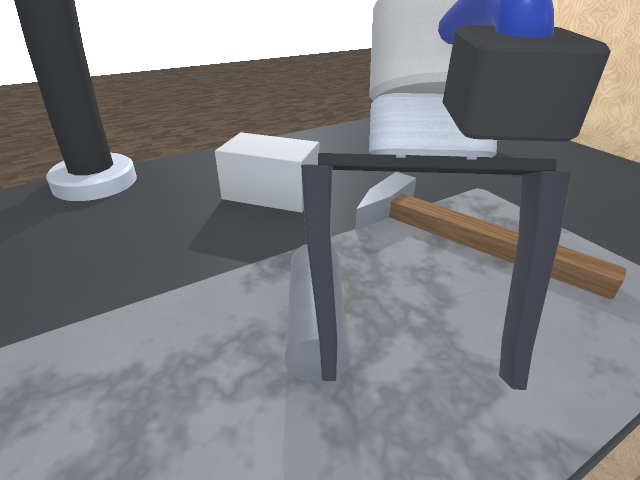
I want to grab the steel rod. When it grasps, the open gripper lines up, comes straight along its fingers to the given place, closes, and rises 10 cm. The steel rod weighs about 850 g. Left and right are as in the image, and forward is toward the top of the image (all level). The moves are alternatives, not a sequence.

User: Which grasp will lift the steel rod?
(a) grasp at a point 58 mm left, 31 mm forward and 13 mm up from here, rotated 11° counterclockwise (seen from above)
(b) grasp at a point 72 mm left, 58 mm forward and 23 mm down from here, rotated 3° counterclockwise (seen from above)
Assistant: (b)
